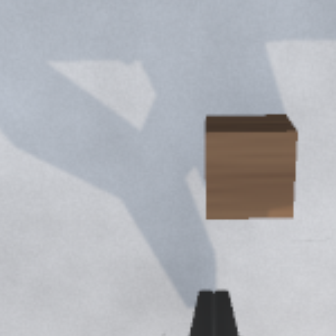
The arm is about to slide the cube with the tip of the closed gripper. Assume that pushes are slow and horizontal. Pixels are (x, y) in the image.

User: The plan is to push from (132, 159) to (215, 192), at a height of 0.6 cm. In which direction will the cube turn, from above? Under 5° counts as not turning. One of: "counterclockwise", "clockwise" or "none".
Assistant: counterclockwise
